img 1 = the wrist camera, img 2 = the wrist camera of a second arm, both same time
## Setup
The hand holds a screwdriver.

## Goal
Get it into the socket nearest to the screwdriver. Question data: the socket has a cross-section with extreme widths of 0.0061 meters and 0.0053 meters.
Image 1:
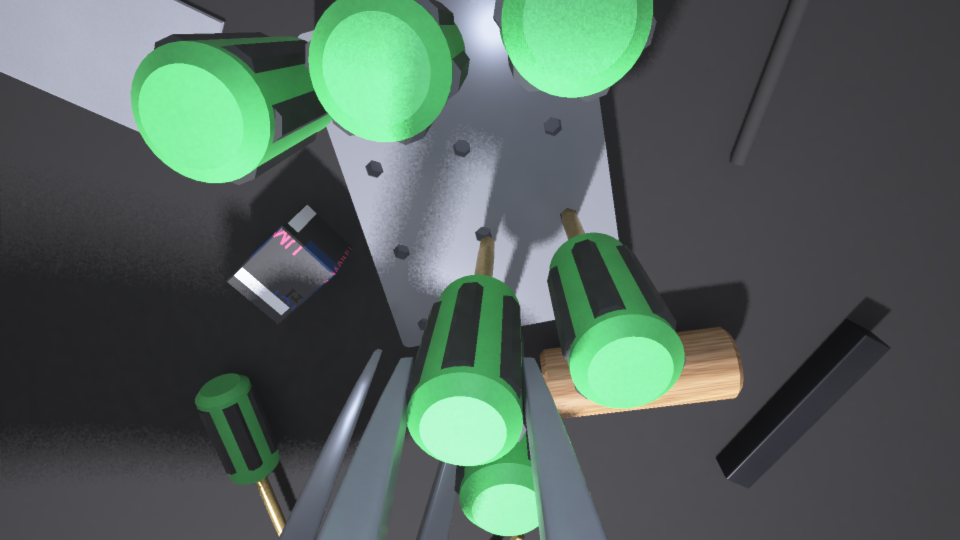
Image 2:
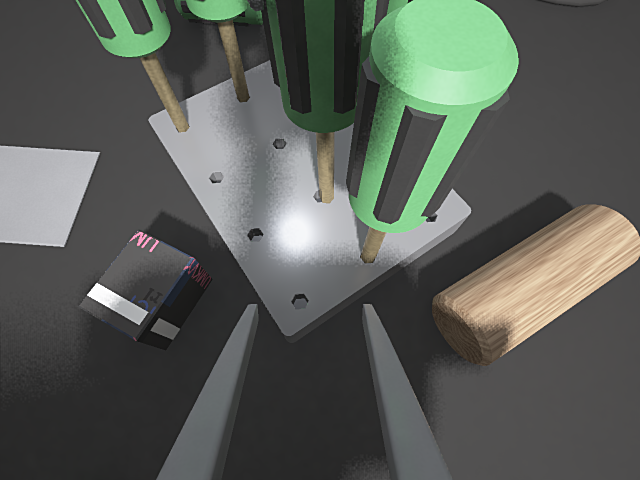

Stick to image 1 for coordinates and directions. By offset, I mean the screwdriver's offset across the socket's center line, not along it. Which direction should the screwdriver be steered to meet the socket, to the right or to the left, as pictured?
It should be steered to the left.
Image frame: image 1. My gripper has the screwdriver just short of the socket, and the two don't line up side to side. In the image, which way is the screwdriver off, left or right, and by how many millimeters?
Right, 1.6 mm
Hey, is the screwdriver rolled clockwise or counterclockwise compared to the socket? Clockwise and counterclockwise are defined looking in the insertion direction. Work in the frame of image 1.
clockwise
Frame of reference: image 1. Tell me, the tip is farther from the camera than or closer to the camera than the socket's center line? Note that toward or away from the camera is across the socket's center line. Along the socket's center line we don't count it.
farther
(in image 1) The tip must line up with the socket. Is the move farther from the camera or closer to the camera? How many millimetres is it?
closer, 2.5 mm
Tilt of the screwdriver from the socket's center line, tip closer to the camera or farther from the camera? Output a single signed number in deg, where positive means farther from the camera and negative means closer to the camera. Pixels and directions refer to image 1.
1
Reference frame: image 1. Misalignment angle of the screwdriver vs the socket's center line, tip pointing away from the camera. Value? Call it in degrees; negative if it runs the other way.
1
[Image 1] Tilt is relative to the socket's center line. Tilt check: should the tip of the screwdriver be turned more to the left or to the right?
left
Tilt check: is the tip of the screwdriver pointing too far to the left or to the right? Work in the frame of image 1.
right
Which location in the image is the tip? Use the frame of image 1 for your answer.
(487, 243)
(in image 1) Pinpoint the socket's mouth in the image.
(483, 234)
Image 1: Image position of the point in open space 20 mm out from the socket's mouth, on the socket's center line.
(482, 257)
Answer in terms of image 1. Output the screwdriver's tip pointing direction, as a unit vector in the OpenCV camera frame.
[0.06, -0.40, 0.91]
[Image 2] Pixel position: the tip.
(326, 198)
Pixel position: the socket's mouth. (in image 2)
(320, 196)
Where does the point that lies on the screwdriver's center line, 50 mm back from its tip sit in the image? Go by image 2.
(324, 103)
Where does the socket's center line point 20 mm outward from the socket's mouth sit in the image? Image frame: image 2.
(321, 166)
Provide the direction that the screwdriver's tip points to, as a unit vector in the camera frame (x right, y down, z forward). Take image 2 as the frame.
[0.03, 0.39, 0.92]
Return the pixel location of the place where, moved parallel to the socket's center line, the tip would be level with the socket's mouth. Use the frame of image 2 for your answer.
(326, 200)
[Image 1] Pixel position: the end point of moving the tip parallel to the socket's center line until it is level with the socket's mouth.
(487, 241)
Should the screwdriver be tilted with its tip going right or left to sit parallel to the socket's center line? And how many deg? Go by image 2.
left, 2°
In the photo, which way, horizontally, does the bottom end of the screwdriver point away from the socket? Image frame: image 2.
Right
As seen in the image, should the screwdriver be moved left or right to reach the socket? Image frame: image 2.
Left
